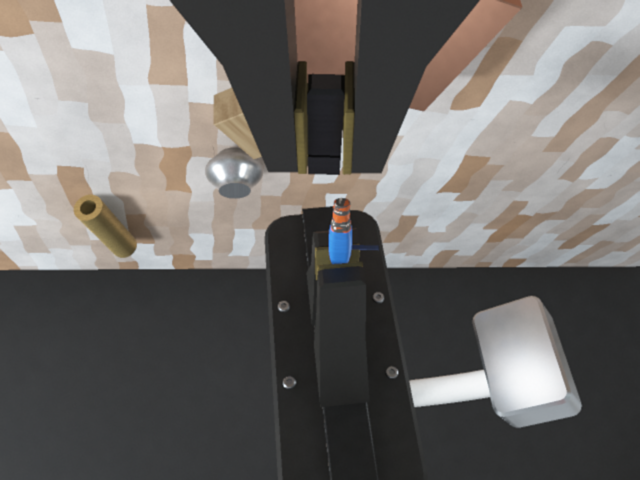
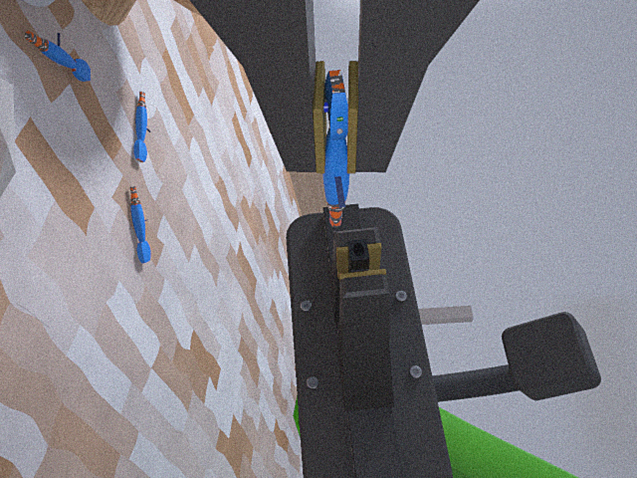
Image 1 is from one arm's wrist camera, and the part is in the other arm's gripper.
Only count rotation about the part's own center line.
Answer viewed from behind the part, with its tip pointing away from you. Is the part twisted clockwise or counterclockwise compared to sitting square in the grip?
counterclockwise
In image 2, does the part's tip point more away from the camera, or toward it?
away
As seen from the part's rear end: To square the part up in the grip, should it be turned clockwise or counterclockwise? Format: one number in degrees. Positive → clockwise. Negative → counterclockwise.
8
